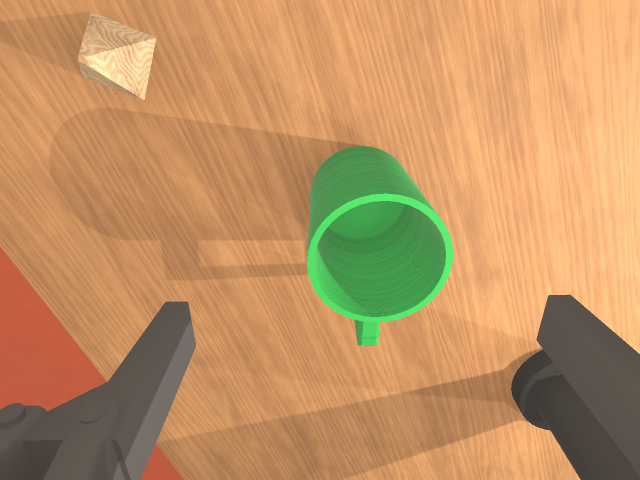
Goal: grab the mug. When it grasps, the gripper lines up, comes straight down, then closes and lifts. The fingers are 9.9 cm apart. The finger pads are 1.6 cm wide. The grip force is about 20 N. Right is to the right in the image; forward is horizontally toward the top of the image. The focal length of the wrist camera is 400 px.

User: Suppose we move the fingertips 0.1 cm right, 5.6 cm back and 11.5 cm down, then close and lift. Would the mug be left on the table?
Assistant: No.

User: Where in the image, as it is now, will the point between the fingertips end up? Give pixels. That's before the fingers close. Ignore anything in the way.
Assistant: [341, 281]

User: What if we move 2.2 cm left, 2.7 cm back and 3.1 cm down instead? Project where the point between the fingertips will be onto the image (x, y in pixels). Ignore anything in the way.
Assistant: [295, 330]

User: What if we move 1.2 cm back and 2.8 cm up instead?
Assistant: [378, 438]
